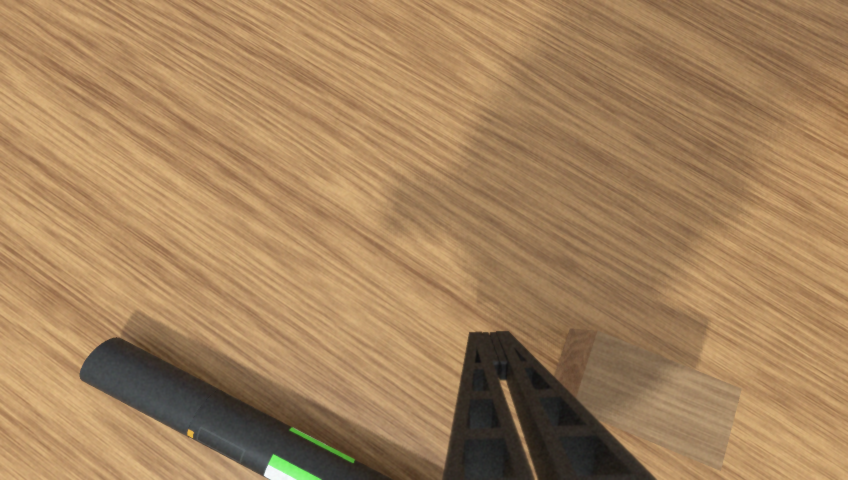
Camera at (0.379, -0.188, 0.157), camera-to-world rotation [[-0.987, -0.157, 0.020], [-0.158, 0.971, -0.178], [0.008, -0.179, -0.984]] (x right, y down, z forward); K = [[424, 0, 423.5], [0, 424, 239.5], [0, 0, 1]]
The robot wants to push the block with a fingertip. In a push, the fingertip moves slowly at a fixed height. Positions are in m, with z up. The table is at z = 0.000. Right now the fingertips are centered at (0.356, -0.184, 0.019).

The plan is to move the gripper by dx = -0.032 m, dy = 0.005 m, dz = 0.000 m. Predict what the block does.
It slides along with almost no turn.
